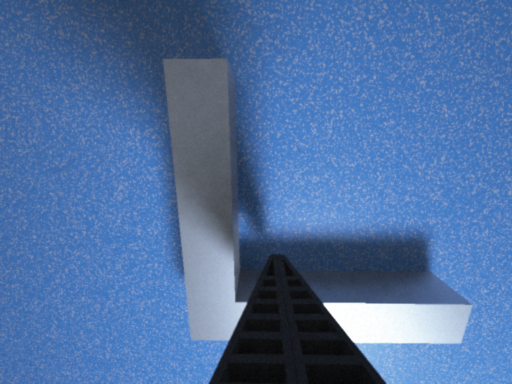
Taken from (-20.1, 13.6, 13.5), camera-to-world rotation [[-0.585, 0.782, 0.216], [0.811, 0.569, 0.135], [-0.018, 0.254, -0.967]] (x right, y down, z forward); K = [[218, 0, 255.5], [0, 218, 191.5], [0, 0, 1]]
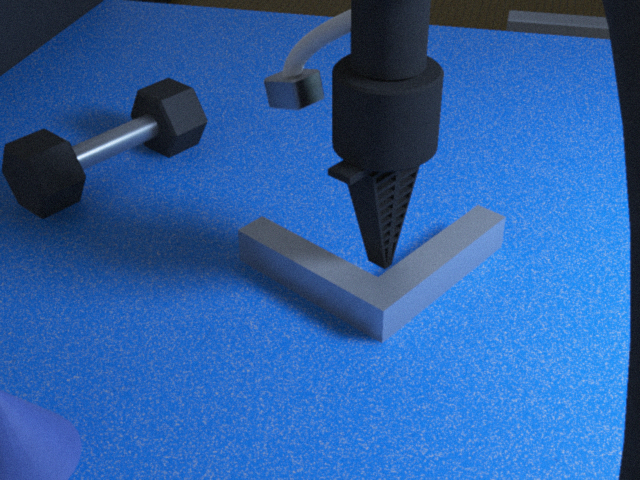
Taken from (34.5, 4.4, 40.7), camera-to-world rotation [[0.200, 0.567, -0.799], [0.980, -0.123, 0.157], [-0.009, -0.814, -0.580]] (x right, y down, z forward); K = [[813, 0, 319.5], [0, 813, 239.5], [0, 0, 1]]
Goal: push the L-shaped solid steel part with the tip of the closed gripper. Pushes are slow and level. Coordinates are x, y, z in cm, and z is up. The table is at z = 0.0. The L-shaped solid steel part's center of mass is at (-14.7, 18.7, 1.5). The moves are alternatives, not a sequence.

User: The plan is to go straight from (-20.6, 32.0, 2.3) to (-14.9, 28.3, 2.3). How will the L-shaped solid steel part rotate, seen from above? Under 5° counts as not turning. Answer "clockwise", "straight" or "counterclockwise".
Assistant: clockwise

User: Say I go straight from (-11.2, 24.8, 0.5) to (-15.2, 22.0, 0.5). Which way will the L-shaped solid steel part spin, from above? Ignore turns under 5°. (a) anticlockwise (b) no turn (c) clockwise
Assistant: a

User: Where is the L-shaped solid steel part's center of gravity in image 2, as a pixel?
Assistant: (377, 268)

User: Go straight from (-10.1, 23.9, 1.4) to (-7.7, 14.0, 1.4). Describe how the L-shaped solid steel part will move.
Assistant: It slides, and turns clockwise by about 10° (seen from above).

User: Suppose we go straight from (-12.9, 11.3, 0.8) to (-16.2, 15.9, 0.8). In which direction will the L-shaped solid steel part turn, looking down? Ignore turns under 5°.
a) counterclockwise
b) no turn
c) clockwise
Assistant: c
